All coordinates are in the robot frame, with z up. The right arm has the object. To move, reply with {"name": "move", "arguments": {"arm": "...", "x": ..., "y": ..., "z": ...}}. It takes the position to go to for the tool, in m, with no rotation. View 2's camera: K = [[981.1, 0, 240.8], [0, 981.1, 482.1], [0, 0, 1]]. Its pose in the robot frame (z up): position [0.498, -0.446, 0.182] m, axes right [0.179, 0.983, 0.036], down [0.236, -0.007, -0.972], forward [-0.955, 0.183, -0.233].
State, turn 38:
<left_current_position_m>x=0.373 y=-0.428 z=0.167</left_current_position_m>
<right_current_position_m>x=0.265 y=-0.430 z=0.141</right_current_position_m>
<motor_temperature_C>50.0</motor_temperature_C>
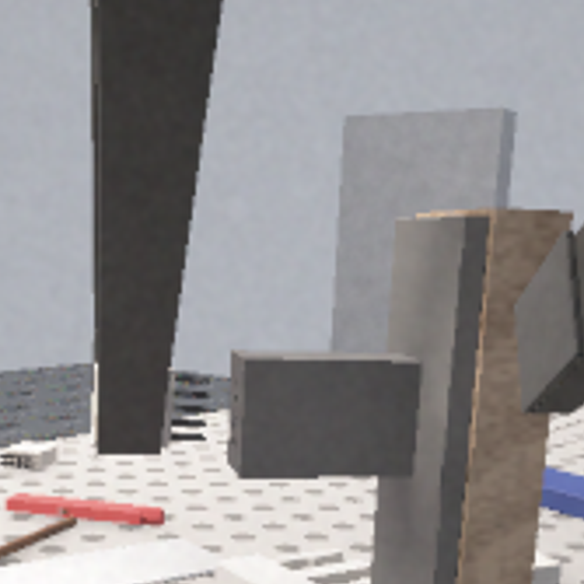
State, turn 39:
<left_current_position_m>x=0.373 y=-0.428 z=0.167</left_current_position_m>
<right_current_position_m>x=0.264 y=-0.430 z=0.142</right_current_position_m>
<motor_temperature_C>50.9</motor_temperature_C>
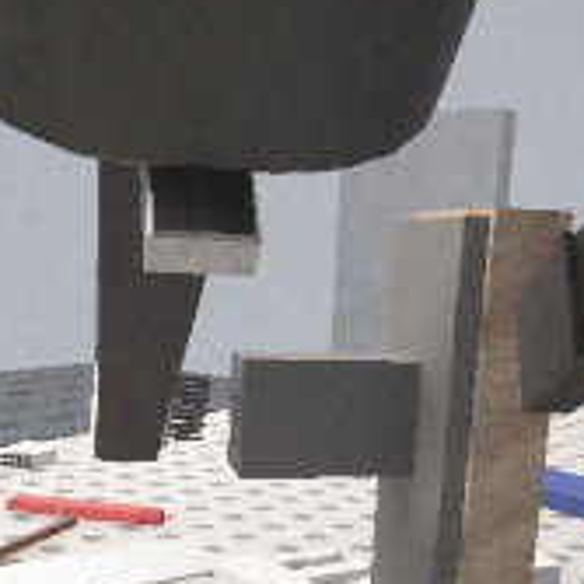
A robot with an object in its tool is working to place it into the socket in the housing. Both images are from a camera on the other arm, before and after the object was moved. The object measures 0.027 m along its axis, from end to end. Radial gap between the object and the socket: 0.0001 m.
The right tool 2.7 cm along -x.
{"name": "move", "arguments": {"arm": "right", "x": 0.237, "y": -0.430, "z": 0.142}}
